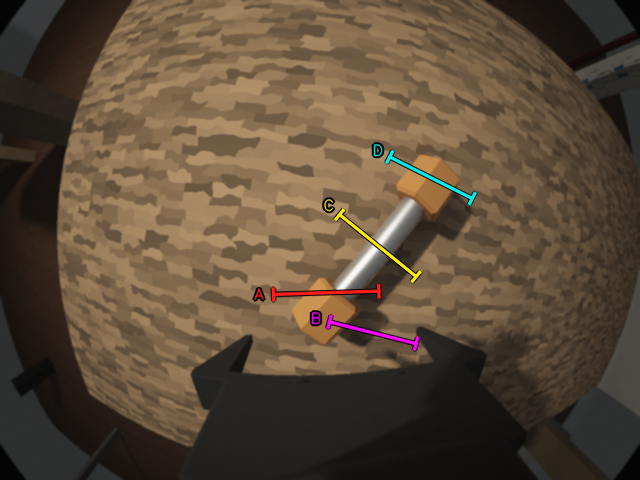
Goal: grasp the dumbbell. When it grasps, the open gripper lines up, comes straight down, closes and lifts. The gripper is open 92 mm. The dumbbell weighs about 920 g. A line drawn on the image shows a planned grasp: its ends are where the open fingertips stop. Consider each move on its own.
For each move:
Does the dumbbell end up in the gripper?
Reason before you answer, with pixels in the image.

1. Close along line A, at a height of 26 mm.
Open fingertips: (273, 294) and (378, 291)
Way in: clear.
The fingers overlap it by 16 mm from their tips.
They meet a corner or a slope.
That's too steep for friction to hold.
Answer: No

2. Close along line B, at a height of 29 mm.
Open fingertips: (329, 321) and (416, 343)
Way in: a finger hits the dumbbell at (329, 330).
Answer: No

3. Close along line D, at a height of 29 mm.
Open fingertips: (389, 156) and (472, 198)
Way in: clear.
The fingers overlap it by 14 mm from their tips.
They meet a corner or a slope.
That's too steep for friction to hold.
Answer: No
